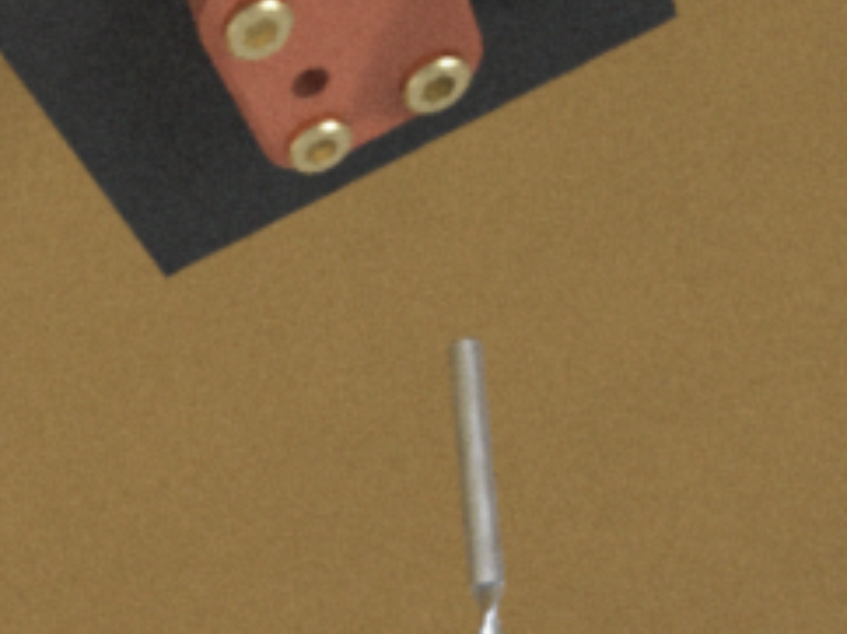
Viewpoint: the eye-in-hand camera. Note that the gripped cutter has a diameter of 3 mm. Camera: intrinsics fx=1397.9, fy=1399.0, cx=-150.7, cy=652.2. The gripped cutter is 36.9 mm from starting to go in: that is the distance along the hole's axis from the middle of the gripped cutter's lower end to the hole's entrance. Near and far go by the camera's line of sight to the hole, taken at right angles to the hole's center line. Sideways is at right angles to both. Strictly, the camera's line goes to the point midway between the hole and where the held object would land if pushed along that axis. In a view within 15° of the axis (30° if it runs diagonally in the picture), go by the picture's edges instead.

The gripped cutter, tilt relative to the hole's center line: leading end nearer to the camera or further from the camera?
nearer

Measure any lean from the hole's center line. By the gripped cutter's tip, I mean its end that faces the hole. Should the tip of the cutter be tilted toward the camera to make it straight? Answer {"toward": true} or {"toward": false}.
{"toward": false}

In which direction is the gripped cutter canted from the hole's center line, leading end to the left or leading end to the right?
right

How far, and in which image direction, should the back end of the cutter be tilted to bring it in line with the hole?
14° to the right

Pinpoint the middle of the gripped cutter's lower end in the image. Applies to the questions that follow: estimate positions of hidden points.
(464, 343)

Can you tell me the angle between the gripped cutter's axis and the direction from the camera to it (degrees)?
69

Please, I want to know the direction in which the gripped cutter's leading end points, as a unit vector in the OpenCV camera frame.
[-0.01, -0.98, 0.18]

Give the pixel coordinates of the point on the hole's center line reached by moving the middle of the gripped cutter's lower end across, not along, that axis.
(413, 353)

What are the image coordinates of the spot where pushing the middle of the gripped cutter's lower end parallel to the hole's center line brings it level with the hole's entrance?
(355, 74)

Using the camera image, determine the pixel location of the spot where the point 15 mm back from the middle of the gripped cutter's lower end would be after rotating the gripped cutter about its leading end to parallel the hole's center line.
(517, 474)
